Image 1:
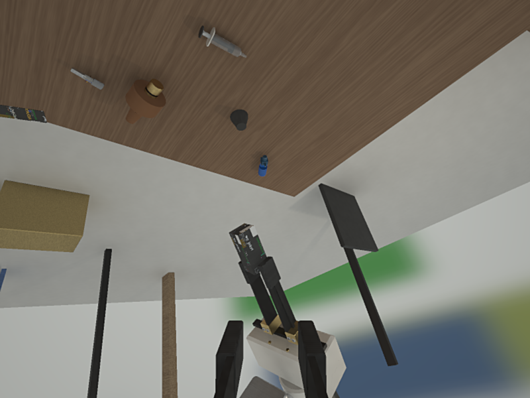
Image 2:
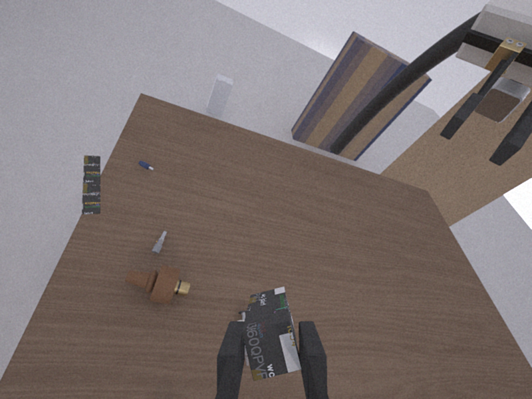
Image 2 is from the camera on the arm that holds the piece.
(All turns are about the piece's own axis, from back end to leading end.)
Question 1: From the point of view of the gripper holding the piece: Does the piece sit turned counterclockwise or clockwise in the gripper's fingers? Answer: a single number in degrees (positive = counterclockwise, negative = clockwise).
13.8
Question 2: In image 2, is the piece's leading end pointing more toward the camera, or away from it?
away
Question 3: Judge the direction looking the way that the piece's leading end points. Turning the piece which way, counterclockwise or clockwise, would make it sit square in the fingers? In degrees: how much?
clockwise, 13.8°
